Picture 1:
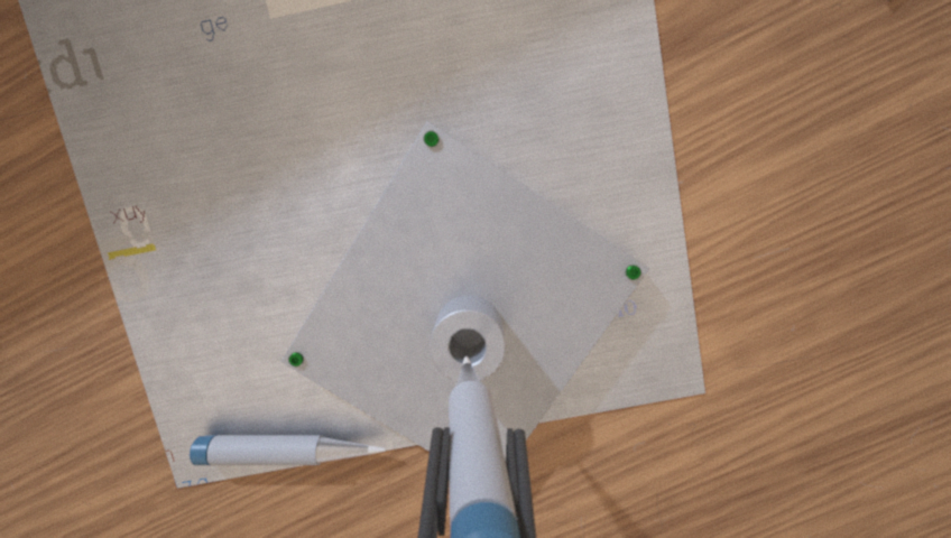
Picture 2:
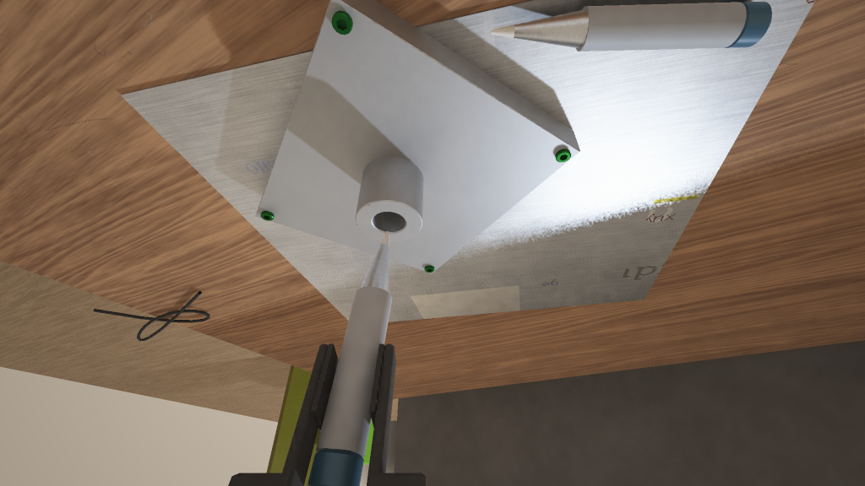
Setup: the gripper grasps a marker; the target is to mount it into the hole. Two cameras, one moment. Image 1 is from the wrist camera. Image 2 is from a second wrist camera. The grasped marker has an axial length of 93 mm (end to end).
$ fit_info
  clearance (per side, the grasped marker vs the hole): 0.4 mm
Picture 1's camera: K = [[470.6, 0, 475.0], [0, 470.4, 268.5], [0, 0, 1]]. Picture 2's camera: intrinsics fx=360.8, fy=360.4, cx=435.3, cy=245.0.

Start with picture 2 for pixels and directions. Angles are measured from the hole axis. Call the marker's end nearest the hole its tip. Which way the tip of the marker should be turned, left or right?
It should be turned to the left.
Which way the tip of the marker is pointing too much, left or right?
It points too much to the right.
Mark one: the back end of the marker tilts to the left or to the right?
left
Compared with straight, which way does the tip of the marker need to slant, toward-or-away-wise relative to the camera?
Toward the camera
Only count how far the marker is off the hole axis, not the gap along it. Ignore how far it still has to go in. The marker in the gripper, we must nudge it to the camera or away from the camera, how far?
Away from the camera, 2 mm.
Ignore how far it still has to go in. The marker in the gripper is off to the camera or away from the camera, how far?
To the camera, 2 mm.
